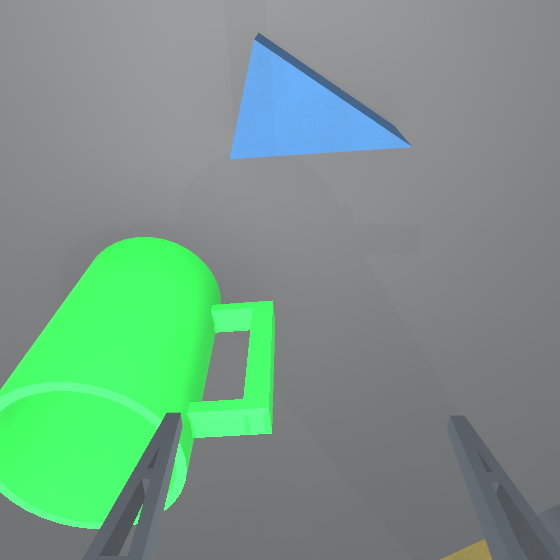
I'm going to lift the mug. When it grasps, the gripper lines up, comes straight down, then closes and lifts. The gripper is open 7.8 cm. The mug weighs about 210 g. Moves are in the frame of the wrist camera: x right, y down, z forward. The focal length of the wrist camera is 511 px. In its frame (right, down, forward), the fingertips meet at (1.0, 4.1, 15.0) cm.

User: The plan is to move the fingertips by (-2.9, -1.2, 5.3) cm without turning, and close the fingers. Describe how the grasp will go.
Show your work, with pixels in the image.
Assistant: Open fingertips: (134, 351) and (331, 353)
Their height above the table: 5.8 cm
Way in: clear.
The fingers overlap it by 4.6 cm from their tips.
Width at the pads: 3.3 cm
Once gripped, the pads press on it about 10° from head-on.
Weight: about 210 g
Center of mass: (144, 353), 3.8 cm horizontally from the middle of where it's gripped
The pads can hold that.
Answer: It's held firmly, and lifts cleanly.

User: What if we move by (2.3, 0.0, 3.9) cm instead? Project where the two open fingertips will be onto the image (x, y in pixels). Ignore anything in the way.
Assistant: (263, 391) and (475, 394)

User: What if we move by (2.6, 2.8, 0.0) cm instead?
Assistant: (269, 514) and (536, 517)

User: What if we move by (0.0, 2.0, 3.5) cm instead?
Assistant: (201, 448) and (417, 450)

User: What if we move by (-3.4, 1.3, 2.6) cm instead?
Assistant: (97, 436) and (324, 438)

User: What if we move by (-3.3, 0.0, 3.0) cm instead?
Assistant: (104, 396) and (325, 398)

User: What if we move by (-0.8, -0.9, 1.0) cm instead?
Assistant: (161, 383) and (410, 385)

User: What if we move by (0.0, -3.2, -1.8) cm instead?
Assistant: (168, 315) and (471, 318)
